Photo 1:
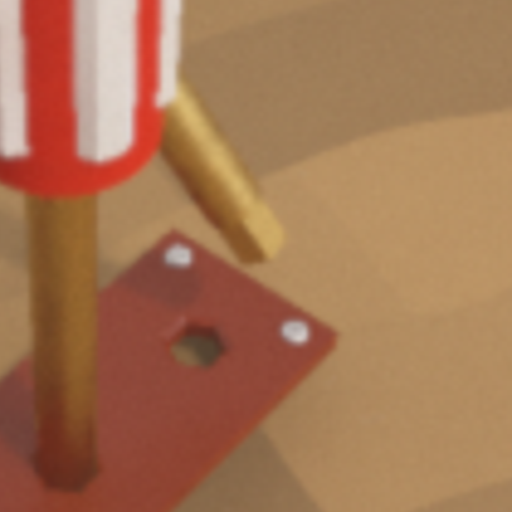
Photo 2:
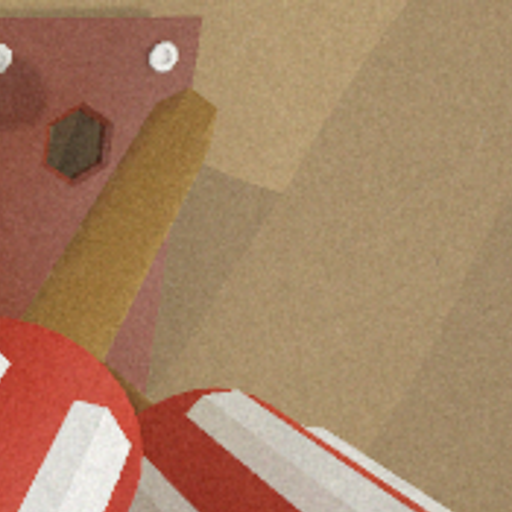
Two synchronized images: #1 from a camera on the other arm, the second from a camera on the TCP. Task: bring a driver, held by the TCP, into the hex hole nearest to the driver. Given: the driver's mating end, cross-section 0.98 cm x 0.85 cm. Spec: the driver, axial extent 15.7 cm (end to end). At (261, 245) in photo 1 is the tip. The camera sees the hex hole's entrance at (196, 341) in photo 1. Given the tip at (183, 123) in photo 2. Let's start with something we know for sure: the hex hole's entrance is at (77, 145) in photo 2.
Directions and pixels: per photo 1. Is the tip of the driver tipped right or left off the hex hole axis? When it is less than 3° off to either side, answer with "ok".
right
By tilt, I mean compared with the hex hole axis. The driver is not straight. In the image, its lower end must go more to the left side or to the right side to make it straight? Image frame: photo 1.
left
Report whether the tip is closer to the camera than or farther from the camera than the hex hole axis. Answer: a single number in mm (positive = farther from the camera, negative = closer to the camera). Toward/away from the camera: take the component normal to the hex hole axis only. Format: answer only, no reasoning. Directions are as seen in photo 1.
-1.0
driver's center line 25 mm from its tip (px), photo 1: (188, 138)
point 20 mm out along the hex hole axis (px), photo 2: (109, 153)
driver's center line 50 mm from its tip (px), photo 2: (97, 275)
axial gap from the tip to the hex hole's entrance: 27.0 mm
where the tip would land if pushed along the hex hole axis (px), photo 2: (130, 115)
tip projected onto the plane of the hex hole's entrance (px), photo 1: (248, 351)
